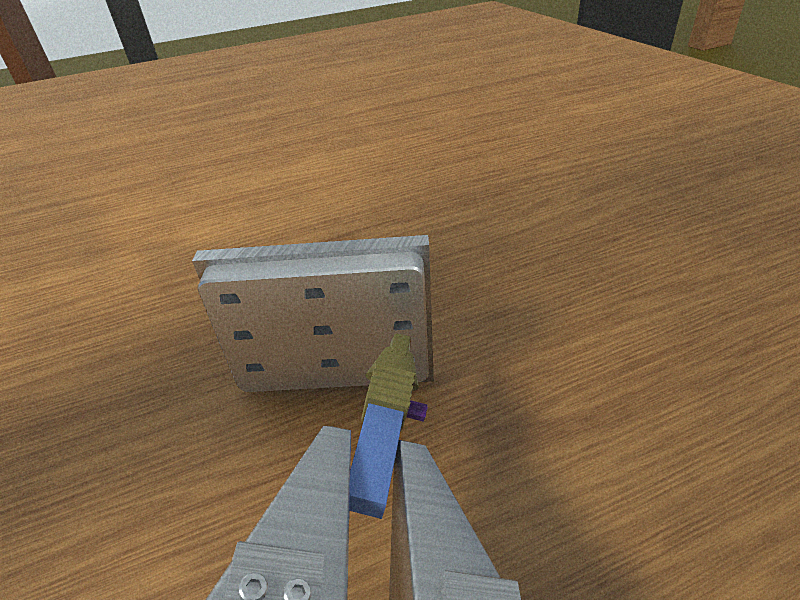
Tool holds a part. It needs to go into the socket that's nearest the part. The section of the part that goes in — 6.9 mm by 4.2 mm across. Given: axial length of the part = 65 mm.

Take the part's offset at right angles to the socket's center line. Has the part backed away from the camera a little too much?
No
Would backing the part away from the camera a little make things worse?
No
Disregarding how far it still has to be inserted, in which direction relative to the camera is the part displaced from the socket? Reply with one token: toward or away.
toward
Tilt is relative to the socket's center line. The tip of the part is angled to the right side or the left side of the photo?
It is angled to the right side.
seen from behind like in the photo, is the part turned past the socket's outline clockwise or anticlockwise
clockwise
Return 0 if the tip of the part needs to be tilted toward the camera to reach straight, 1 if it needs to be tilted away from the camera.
0
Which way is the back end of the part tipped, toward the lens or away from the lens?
Toward the lens
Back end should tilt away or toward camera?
away
